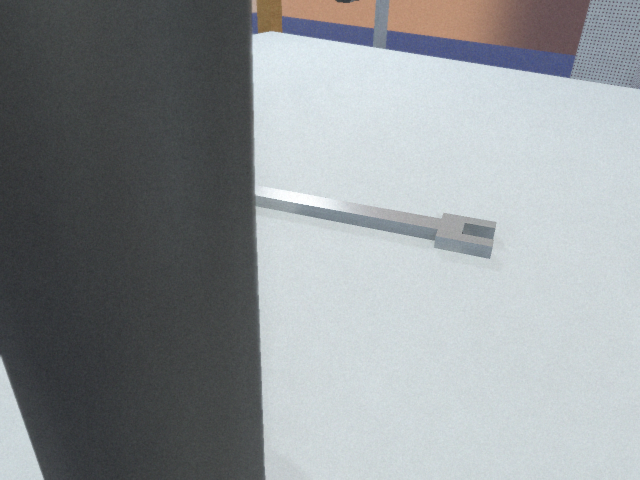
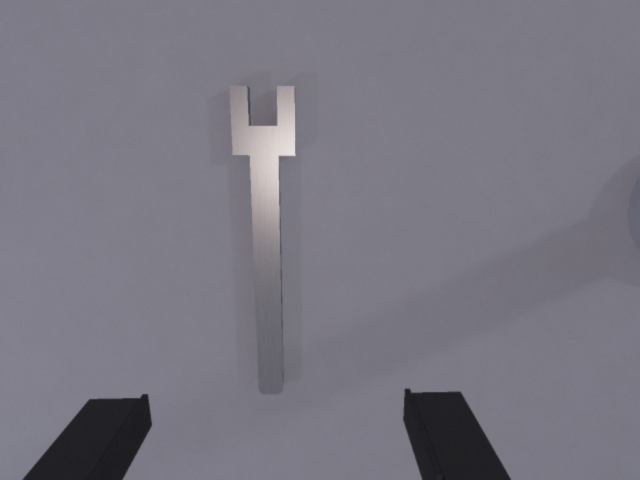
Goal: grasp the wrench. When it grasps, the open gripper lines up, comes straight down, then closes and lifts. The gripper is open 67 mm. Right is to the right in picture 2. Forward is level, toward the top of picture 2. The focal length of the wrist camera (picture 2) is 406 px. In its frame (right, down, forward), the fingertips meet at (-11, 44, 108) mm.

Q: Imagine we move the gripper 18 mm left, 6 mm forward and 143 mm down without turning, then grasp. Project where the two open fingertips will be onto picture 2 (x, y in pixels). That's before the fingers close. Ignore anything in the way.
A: (211, 243) and (322, 242)

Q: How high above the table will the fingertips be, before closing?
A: 12 mm

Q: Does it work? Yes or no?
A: No

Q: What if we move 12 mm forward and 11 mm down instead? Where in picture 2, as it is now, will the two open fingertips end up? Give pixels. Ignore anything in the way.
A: (161, 347) and (396, 342)

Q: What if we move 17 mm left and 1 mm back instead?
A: (84, 412) and (338, 407)
